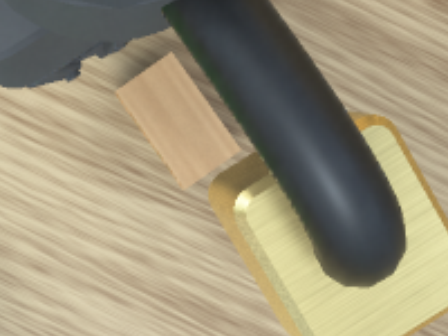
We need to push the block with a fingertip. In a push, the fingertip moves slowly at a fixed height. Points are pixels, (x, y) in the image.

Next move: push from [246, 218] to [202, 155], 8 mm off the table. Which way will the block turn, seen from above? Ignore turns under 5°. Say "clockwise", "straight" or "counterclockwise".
straight
